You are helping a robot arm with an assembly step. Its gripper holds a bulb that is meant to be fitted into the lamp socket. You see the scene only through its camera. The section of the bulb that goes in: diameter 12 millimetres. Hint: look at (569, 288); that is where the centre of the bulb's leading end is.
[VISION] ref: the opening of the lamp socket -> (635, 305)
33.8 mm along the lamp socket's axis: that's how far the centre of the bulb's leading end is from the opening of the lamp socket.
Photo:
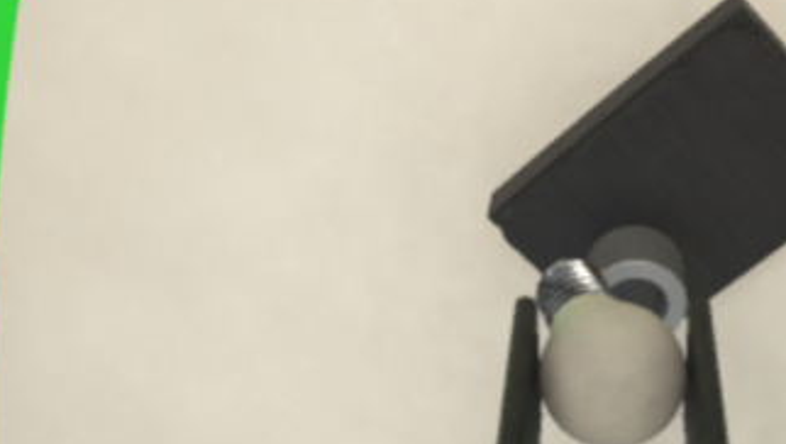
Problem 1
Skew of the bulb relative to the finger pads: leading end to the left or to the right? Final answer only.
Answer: left
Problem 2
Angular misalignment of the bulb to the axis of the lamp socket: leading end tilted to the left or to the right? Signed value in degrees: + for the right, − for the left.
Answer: -16
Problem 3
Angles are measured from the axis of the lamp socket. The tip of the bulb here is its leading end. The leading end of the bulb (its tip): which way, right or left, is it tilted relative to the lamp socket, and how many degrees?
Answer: Left, 16°
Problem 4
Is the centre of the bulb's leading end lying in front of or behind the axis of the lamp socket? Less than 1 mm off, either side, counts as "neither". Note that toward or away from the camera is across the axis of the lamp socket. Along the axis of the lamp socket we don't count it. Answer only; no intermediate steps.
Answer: in front
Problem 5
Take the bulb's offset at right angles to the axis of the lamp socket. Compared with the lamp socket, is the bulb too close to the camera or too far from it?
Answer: Too close
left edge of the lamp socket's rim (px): (603, 305)
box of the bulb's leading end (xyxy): [535, 257, 603, 318]
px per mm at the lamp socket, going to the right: 5.0
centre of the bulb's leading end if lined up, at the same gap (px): (639, 408)
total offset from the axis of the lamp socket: 28 mm
